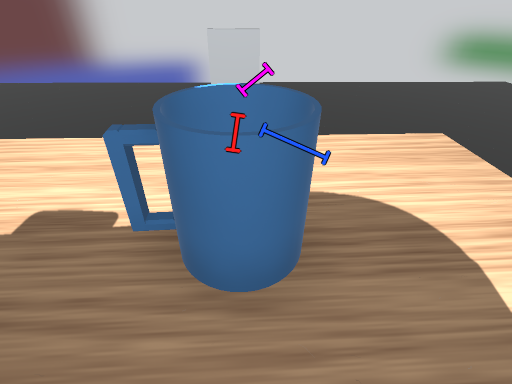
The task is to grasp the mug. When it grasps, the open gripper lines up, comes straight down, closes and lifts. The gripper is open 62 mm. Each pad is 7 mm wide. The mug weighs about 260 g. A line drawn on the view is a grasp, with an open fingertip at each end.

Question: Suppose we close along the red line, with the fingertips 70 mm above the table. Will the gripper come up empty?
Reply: No.
